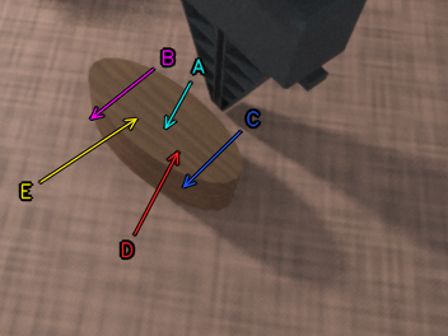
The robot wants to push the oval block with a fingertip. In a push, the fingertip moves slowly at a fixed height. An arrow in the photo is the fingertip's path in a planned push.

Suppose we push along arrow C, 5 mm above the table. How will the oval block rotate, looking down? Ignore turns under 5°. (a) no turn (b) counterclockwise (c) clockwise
c
